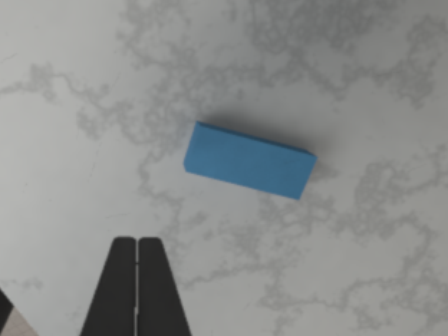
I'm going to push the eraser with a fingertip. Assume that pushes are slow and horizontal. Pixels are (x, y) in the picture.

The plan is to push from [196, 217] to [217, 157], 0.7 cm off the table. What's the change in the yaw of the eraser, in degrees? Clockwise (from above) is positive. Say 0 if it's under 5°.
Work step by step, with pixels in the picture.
In the picture, it goes mostly up.
The center of mass is at [247, 160].
The push's line passes left of the center of mass.
Pushing up, left of the center of mass, turns it clockwise.
Answer: 25
